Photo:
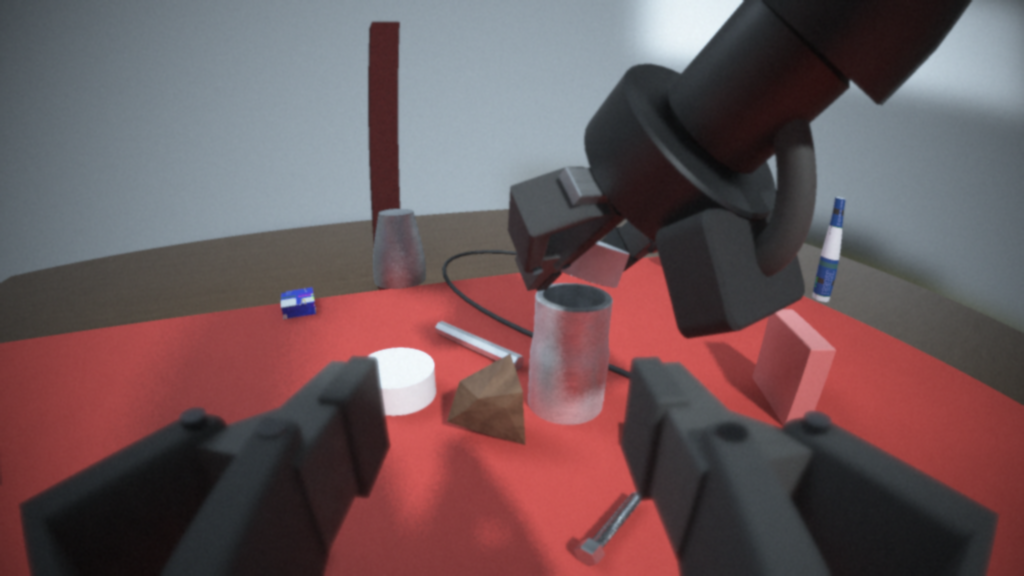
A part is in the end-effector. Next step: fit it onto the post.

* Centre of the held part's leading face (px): [577, 272]
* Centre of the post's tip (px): [574, 295]

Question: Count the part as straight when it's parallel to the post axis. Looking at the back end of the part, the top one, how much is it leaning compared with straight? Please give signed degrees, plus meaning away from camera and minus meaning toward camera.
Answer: +11.1°

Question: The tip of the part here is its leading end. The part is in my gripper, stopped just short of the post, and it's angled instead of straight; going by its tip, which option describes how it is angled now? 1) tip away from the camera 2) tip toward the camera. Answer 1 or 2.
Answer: 2
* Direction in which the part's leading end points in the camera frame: [-0.31, 0.93, 0.20]
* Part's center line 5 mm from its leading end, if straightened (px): [577, 263]
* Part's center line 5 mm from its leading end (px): [580, 263]

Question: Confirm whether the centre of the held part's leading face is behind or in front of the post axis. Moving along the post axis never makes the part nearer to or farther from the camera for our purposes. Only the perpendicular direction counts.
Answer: Behind

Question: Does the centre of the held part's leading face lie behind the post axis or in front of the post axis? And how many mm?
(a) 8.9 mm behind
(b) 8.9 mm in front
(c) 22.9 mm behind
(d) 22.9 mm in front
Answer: a
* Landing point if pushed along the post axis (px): [576, 289]
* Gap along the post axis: 9.4 mm
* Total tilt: 18.9°
